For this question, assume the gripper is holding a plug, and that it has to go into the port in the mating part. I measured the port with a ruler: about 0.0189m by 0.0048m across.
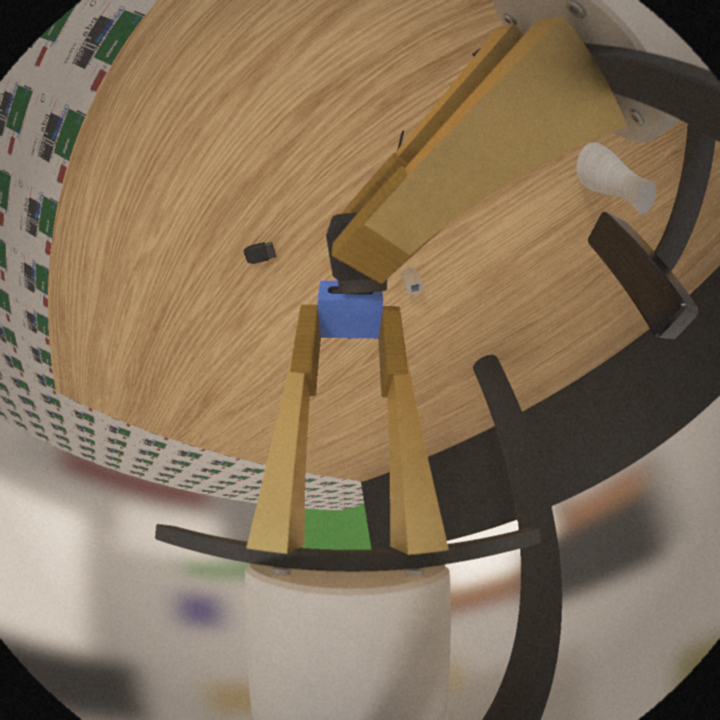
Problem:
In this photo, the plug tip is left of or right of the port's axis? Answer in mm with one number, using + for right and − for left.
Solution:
4.9
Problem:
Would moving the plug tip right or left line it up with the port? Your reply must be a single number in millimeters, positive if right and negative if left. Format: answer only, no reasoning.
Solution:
-4.9
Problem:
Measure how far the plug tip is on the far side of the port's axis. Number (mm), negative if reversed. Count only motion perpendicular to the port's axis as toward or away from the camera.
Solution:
-4.4
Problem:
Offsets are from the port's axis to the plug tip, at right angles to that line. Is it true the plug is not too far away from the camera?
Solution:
Yes
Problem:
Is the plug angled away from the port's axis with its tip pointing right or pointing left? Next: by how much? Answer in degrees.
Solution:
Right, 6 degrees
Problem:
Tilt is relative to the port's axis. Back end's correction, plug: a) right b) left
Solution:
a
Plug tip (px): (363, 289)
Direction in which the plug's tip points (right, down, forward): [0.06, 0.56, 0.83]
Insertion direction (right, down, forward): [-0.04, 0.56, 0.83]
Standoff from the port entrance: 4.8 mm
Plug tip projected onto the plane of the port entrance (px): (362, 298)
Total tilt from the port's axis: 6 degrees
